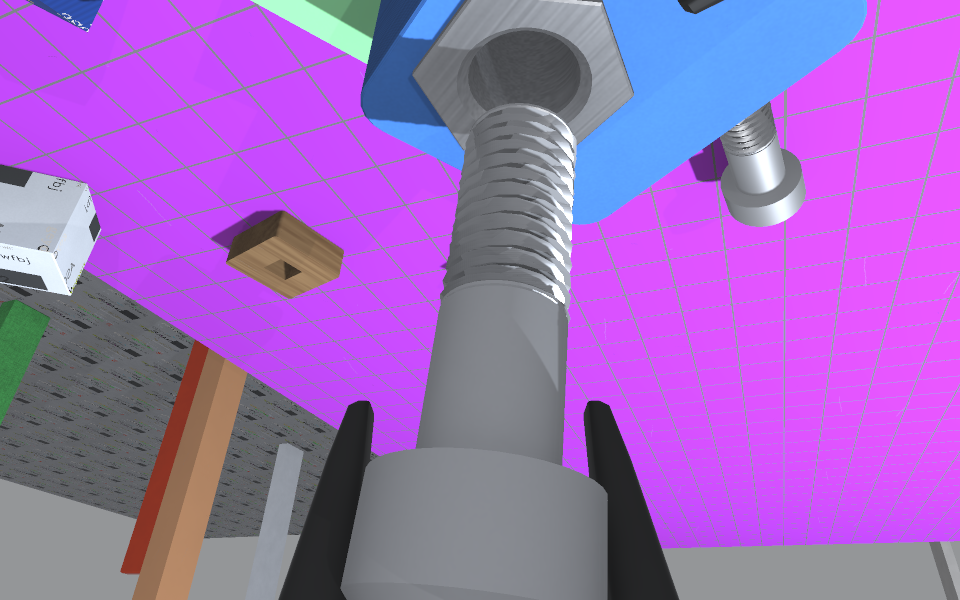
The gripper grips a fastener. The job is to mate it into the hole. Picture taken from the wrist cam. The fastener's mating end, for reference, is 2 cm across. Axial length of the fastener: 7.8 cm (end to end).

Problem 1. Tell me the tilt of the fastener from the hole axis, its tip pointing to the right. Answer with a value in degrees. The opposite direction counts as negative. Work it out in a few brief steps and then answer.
Tip at [521, 142]
50 mm back along its center line: [494, 399]
If it were straight, that would be at [517, 401]
The difference has a component of 23.1 px to the left
At about 7.21 px/mm, that's 23.1 / 7.21 = 3.2 mm
Its rear end leans asin(3.2 / 50) = 4° that way, so its tip points to the right
Final answer: 4
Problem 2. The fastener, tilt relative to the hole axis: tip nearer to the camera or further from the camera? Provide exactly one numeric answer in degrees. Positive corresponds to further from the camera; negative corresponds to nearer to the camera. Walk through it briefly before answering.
If it were straight, the fastener would be seen about 44° from end-on
It's seen about 44° from end-on
Its rear end leans 44 - 44 = 0°
Final answer: 0
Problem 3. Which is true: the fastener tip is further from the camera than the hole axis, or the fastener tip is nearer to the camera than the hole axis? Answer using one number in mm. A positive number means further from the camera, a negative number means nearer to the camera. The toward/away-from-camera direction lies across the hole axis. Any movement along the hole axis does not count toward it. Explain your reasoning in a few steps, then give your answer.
Tip at [521, 142], hole at [523, 87]
Gap along the axis ≈ 11.0 mm
Pushed straight in, it lands at [522, 101]
Its miss has a component of 14.3 px further from the camera
Scale that way ≈ 4.25 px/mm
Offset = 14.3 / 4.25 = 3.4 mm
Final answer: 3.4
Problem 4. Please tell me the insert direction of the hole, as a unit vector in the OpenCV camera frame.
[0.05, -0.84, 0.53]
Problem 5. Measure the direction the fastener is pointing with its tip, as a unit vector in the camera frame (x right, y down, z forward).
[0.11, -0.84, 0.53]
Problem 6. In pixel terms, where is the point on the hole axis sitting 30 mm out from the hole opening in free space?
[522, 212]
